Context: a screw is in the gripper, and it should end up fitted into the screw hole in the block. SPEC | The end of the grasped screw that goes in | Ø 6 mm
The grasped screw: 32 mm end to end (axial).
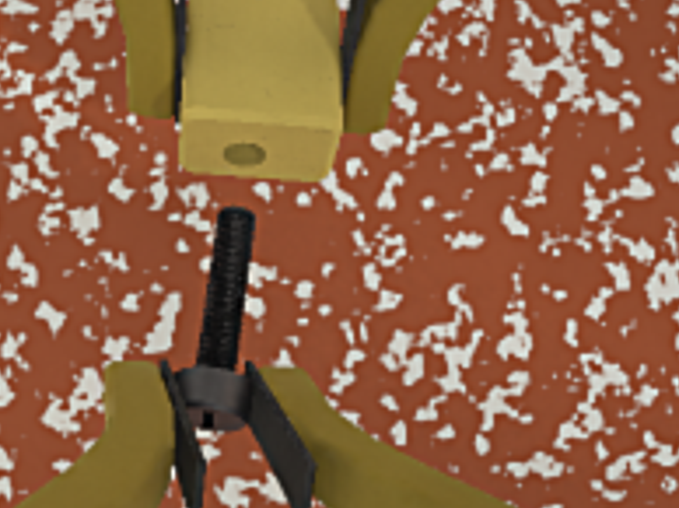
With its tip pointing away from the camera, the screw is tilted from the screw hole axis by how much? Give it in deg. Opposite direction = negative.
0

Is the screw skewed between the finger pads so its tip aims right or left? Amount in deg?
10° right
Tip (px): x=237, y=215
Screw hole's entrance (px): x=244, y=154
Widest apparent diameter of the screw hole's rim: 44 px
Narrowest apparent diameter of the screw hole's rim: 24 px
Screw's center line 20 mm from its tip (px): x=220, y=338
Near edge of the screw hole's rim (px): x=245, y=142
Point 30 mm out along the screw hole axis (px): x=236, y=331
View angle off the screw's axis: 61°
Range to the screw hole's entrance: 16.2 cm
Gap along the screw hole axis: 11.9 mm
